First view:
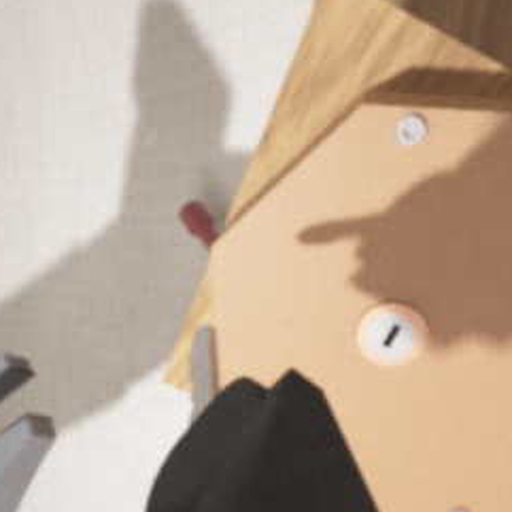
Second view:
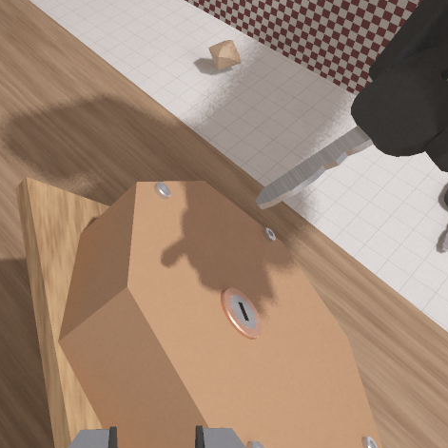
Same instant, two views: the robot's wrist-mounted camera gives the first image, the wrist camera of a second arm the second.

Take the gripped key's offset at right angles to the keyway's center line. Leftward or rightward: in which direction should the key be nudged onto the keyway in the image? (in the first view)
Rightward
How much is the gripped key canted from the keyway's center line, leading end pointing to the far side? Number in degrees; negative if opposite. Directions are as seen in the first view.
0
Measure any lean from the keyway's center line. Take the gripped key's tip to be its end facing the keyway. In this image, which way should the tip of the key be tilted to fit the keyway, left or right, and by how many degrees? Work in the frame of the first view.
Right, 14 degrees
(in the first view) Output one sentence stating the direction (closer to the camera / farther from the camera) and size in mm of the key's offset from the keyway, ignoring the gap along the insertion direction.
The key is 11.9 mm closer to the camera.
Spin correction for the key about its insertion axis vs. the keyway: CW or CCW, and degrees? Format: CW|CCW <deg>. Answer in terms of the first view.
CCW 15
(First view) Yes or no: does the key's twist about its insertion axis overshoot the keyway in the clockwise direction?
Yes
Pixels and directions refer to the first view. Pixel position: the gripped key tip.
(201, 331)
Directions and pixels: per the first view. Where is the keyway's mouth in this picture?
(391, 336)
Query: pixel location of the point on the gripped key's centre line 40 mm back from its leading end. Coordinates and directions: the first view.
(206, 468)
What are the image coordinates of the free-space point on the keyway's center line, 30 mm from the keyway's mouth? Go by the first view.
(396, 398)
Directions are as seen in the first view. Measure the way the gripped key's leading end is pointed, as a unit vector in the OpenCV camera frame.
[-0.16, -0.51, 0.84]
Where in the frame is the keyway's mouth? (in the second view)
(243, 311)
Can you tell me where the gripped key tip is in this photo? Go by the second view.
(258, 205)
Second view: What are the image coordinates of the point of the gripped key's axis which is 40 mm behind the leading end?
(409, 106)
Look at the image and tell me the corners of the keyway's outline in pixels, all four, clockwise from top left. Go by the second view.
(237, 301), (241, 302), (249, 321), (245, 320)
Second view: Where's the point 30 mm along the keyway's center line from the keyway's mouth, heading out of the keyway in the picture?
(317, 262)
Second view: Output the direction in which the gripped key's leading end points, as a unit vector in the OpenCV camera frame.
[-0.80, 0.55, 0.24]
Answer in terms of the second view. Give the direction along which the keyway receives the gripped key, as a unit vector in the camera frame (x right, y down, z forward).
[-0.67, 0.58, 0.46]
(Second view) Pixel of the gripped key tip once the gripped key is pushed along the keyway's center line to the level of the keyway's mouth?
(151, 288)
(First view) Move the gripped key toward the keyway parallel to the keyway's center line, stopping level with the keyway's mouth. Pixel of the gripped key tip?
(239, 262)
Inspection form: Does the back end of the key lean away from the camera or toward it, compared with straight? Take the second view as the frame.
The back end leans 14° away from the camera.
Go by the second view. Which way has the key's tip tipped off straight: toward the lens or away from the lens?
Toward the lens, by 14°.
